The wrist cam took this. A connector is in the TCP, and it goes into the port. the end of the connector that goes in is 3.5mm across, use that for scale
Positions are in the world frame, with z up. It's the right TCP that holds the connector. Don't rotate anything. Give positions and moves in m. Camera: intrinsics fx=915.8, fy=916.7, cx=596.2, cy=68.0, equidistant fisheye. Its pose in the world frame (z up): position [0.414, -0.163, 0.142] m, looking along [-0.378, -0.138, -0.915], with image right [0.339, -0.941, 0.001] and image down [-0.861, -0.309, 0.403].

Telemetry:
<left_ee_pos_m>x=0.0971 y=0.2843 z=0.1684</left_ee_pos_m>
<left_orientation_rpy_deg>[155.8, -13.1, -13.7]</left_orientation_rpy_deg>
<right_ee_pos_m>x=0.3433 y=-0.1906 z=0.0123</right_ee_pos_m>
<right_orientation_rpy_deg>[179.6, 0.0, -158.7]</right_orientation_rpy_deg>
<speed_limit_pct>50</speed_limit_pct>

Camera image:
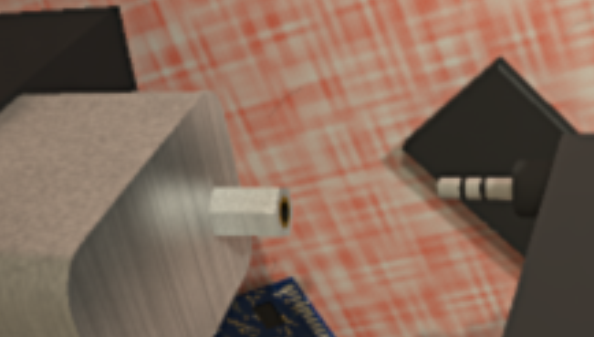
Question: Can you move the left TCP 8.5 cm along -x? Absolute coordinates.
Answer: x=0.0121 y=0.2843 z=0.1684
